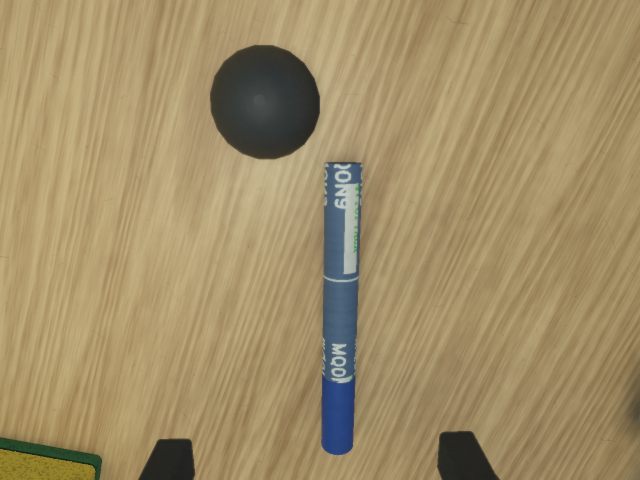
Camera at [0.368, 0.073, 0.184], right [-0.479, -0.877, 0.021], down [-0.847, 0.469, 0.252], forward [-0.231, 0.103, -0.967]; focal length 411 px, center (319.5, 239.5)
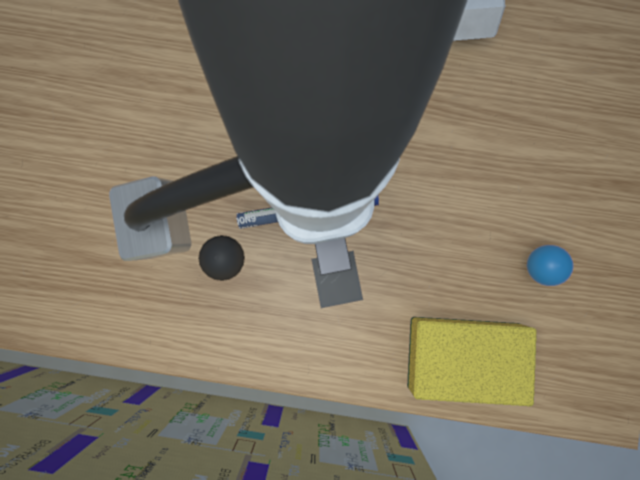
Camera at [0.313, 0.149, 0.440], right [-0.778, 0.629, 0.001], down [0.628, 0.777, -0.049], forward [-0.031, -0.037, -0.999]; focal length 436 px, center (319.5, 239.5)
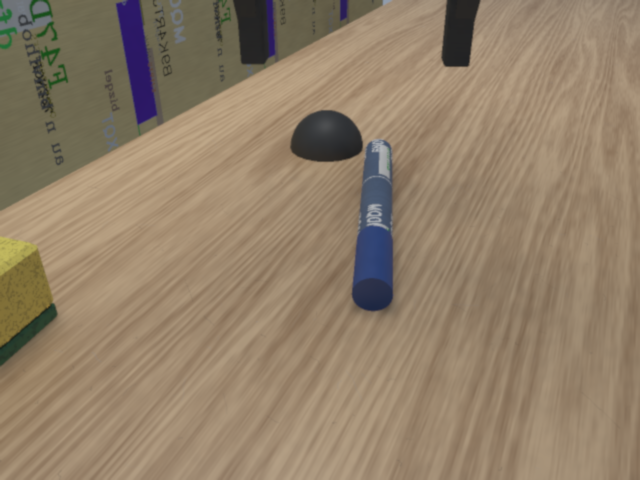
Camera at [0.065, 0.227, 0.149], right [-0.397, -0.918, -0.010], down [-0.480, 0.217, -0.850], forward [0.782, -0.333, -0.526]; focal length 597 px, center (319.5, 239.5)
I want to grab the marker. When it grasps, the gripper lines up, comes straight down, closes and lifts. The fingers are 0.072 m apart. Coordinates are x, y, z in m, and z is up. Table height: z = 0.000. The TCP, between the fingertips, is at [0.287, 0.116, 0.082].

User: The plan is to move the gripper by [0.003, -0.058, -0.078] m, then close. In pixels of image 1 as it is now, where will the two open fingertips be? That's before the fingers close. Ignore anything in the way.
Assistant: [342, 272] and [497, 269]

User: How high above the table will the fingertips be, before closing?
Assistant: 0.004 m

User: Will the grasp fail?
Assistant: Yes

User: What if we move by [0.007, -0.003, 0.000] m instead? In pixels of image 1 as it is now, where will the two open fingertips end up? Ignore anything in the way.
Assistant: [190, 434] and [437, 428]

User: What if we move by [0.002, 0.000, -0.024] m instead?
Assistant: [209, 400] and [415, 395]

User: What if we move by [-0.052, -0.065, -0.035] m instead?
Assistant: [433, 415] and [615, 410]
